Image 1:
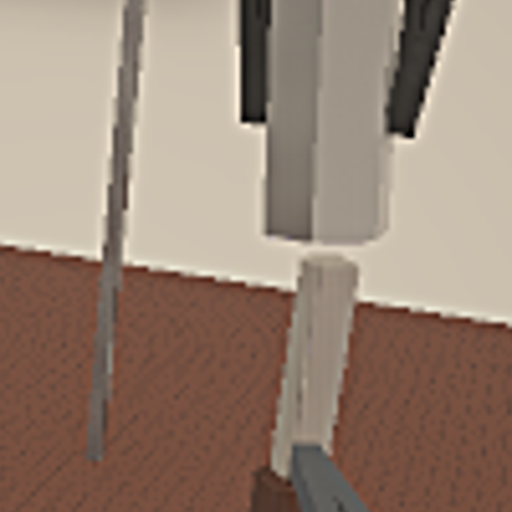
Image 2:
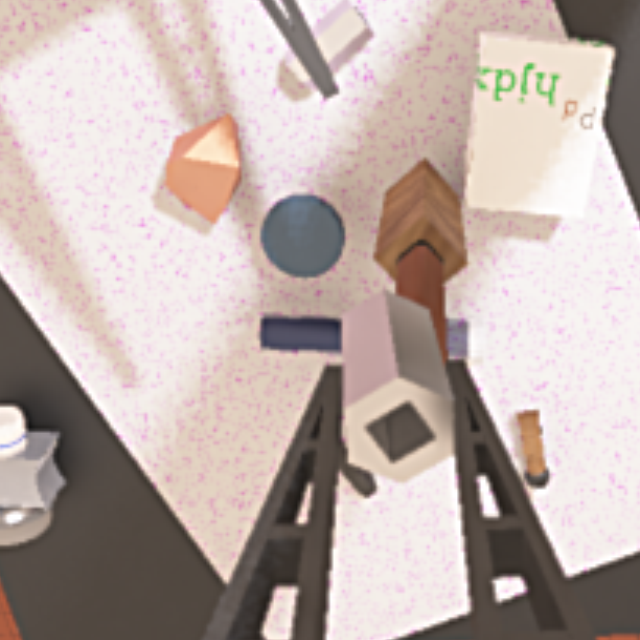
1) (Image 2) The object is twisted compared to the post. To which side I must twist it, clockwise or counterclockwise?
Counterclockwise
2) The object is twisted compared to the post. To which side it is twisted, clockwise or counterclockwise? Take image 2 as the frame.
Clockwise
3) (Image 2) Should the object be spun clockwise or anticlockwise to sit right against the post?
anticlockwise
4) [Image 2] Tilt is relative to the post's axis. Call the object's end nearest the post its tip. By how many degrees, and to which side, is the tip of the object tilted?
6° to the left
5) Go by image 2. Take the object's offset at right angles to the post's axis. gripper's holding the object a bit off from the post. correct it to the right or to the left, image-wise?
to the right
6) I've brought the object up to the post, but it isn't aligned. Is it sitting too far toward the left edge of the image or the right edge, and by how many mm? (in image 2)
The left edge, 8.9 mm
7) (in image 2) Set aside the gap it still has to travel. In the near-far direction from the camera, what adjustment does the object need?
Move it farther from the camera.
